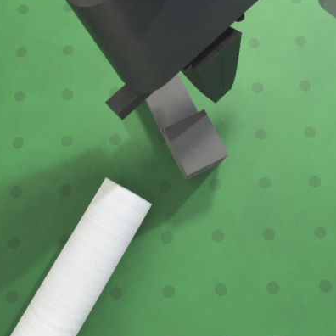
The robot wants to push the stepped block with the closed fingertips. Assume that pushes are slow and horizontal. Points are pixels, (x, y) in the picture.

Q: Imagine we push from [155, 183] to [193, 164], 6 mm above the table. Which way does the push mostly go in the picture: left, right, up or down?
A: right

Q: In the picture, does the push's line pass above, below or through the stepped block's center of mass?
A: Below it

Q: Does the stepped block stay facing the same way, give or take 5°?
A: No
